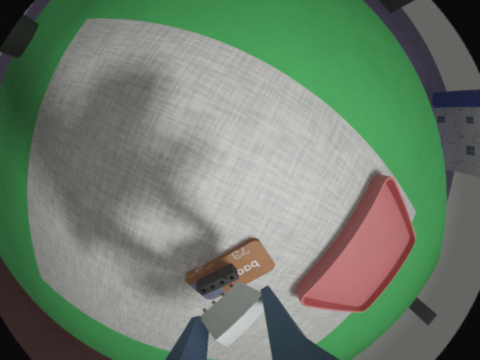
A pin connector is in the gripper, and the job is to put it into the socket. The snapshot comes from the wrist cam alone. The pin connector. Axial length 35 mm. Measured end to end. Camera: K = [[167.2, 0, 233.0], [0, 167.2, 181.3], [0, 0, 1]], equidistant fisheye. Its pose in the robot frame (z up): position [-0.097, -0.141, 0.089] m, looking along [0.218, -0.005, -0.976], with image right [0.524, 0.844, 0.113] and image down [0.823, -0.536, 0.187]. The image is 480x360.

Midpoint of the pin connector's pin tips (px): (217, 298)
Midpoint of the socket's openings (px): (217, 285)
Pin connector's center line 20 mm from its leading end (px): (231, 310)
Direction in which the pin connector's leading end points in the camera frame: [-0.45, 0.25, 0.86]
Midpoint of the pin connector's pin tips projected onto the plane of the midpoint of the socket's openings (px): (217, 284)
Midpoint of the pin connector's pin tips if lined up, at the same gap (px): (217, 298)
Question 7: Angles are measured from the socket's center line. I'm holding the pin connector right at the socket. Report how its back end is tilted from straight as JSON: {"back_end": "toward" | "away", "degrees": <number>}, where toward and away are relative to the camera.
{"back_end": "toward", "degrees": 26.5}
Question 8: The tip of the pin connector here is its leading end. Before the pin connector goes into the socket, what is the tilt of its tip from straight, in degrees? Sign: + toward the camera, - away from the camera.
-26.5°
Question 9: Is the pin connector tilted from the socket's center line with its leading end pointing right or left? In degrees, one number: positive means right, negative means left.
-20.5
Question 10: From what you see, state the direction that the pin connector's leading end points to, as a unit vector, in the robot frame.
[0.16, -0.52, -0.84]
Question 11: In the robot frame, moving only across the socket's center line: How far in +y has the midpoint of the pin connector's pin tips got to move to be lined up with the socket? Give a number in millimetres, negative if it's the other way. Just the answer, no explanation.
0
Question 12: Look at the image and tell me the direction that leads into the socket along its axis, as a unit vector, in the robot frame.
[0.00, 0.00, -1.00]
